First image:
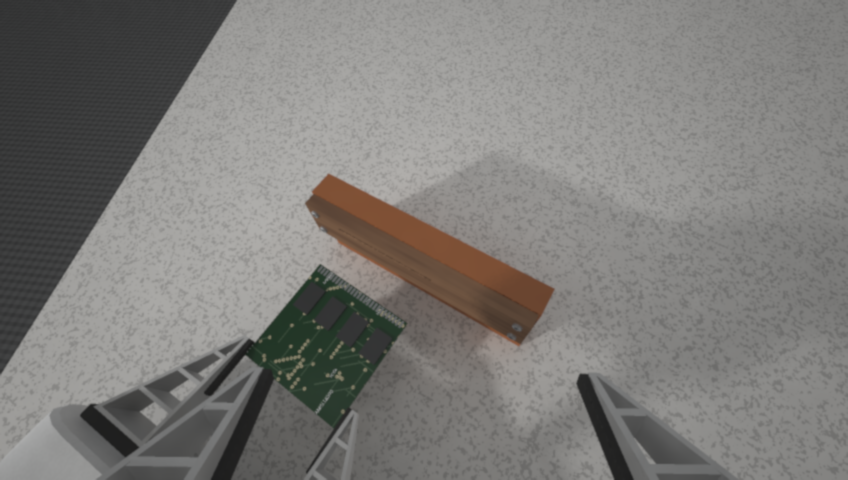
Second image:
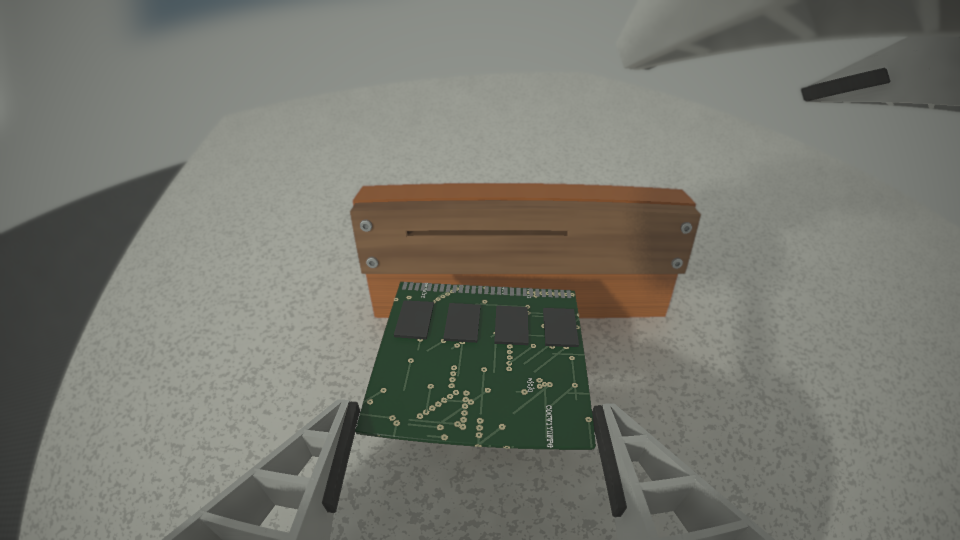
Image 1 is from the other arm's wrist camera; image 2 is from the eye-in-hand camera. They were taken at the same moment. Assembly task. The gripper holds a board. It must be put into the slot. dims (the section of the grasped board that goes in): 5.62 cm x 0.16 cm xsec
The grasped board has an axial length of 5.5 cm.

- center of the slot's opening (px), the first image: x=383, y=254
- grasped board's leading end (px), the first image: x=362, y=292
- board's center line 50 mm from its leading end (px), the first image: x=295, y=379
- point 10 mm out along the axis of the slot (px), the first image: x=371, y=269
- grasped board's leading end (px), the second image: x=487, y=287
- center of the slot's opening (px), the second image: x=487, y=233
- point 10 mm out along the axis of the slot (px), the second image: x=487, y=248
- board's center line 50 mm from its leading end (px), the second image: x=475, y=425
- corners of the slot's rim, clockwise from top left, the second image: x=408, y=231, x=566, y=231, x=566, y=236, x=408, y=236
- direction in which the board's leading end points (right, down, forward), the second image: [0.07, -0.62, 0.78]
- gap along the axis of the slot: 20.2 mm
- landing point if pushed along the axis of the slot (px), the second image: x=487, y=254
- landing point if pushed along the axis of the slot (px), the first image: x=385, y=261
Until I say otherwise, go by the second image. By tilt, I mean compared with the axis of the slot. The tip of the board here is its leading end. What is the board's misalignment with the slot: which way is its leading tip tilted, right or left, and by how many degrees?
Right, 2 degrees
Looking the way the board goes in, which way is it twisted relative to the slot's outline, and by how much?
Clockwise, 2°
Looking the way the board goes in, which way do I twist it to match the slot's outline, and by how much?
Counterclockwise, 2°
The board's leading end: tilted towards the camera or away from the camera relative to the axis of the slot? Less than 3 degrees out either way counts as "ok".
towards
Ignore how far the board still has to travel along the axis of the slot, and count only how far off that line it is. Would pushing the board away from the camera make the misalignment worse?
Yes
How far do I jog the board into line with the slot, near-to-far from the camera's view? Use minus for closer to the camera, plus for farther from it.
-8.5 mm
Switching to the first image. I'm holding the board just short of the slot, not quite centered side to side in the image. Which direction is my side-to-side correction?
Leftward.
